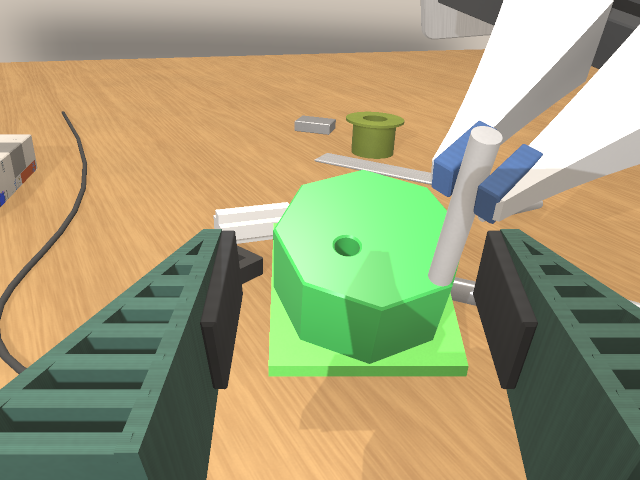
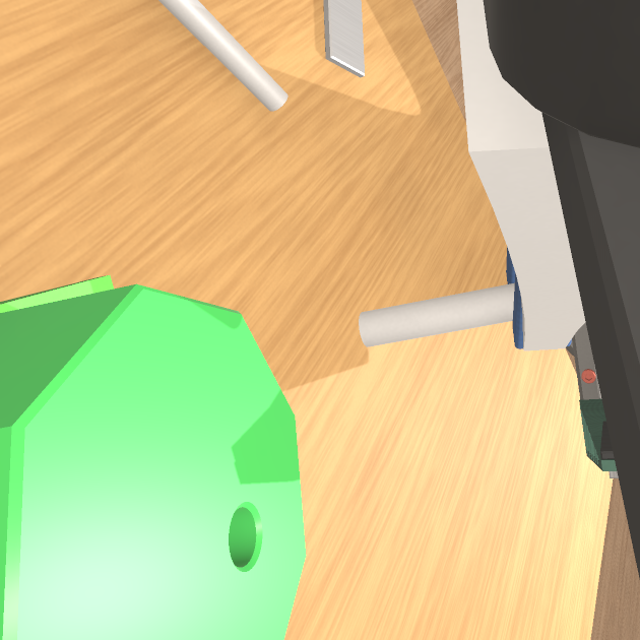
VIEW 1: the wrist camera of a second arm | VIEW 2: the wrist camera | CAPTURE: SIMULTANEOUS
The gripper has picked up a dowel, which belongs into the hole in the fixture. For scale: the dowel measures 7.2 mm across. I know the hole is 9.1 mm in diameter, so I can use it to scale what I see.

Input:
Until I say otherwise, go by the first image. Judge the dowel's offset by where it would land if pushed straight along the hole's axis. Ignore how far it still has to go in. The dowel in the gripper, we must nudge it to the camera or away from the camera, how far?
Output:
Away from the camera, 21.6 mm.
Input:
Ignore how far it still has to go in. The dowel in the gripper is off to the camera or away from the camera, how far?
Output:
To the camera, 21.6 mm.
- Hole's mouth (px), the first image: (347, 245)
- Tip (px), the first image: (440, 276)
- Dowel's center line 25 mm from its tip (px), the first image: (460, 216)
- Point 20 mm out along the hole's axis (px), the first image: (352, 203)
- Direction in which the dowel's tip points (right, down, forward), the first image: [-0.06, 0.69, 0.72]
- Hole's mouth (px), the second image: (246, 536)
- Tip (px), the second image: (365, 329)
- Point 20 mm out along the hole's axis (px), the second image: (360, 520)
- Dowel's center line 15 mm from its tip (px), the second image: (436, 316)
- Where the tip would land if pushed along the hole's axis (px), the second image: (282, 345)
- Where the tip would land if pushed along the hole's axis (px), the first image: (428, 313)
